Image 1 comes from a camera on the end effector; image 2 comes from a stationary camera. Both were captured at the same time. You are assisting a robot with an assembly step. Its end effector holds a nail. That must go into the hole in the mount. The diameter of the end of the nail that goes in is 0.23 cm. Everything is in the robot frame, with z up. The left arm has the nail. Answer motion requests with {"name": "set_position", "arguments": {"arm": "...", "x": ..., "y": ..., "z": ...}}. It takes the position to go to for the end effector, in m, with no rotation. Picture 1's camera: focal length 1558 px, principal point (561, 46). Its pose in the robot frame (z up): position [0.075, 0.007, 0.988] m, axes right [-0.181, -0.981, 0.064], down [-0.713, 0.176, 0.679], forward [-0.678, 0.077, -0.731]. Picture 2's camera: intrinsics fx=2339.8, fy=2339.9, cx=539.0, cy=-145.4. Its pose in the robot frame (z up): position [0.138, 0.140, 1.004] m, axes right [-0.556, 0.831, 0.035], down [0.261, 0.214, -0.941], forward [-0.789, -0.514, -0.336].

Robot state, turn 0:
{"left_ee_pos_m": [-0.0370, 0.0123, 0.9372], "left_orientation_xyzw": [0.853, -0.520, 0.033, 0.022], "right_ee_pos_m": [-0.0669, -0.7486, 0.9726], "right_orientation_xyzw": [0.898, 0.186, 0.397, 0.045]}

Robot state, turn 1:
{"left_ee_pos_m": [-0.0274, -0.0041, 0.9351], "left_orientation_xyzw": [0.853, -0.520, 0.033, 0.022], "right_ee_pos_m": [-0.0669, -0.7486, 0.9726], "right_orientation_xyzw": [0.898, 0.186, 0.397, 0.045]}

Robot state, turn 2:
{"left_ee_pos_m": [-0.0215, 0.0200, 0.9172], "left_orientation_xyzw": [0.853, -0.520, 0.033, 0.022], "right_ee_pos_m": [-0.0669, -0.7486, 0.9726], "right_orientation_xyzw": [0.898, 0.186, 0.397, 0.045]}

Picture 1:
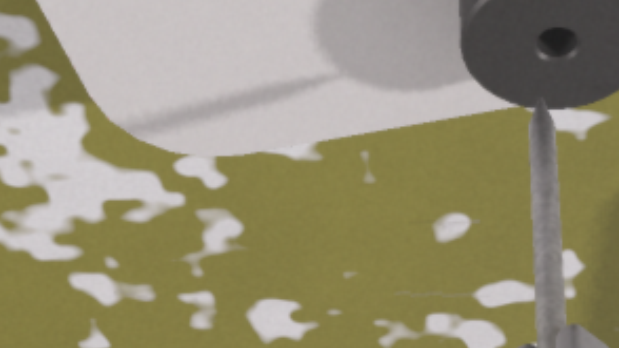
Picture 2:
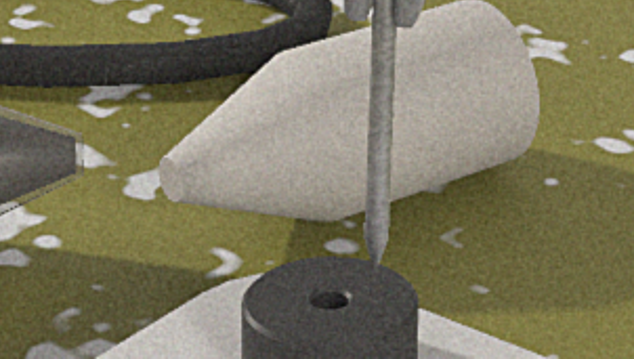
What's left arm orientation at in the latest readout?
[0.853, -0.520, 0.033, 0.022]
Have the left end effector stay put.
{"name": "set_position", "arguments": {"arm": "left", "x": -0.0215, "y": 0.0200, "z": 0.9172}}
